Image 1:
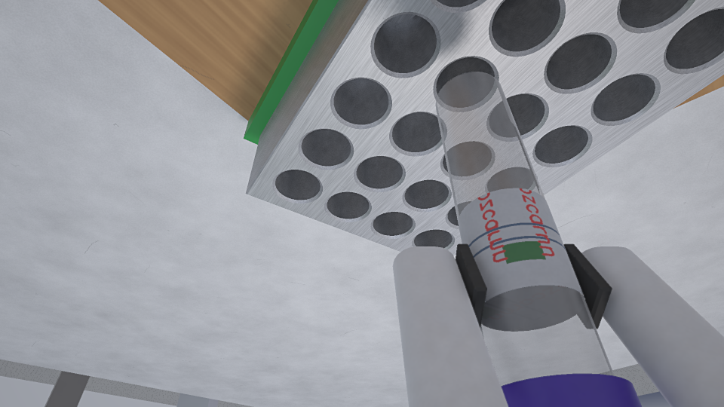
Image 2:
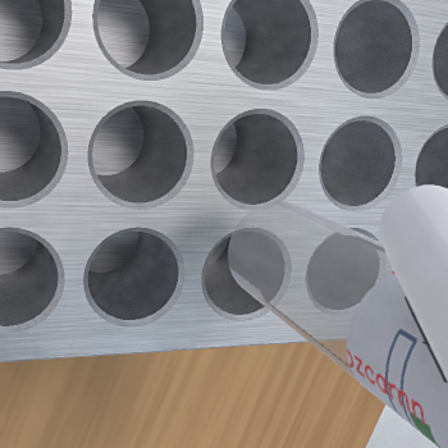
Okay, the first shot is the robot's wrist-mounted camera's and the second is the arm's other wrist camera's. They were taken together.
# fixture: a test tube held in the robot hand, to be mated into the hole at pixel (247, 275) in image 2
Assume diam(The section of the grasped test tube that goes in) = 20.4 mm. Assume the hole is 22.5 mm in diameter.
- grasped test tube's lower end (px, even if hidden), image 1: [468, 99]
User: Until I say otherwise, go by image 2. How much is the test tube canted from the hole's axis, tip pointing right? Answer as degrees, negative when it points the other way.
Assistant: 0
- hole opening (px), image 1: [405, 47]
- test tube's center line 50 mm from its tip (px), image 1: [505, 227]
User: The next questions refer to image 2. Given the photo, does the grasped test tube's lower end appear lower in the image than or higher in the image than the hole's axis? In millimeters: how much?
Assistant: higher, 16 mm
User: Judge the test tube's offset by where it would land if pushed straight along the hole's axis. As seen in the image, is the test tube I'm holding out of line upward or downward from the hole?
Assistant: upward
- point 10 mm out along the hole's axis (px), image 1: [407, 62]
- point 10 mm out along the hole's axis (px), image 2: [263, 287]
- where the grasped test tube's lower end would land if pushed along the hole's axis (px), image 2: [220, 217]
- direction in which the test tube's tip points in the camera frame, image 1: [0.00, -0.76, 0.65]
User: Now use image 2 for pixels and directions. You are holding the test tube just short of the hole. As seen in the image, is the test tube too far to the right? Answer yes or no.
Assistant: No
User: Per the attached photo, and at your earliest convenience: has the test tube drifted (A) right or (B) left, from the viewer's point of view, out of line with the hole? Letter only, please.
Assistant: B
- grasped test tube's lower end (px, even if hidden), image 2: [272, 248]
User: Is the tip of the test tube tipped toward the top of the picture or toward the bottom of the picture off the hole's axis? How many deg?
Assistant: 0 degrees
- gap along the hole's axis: 30 mm
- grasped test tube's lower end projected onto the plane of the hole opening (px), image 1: [453, 49]
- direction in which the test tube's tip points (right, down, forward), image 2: [-0.35, -0.27, 0.90]
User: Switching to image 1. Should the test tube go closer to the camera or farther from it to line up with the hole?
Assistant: Closer
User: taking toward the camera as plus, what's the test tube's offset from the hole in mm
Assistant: -6 mm
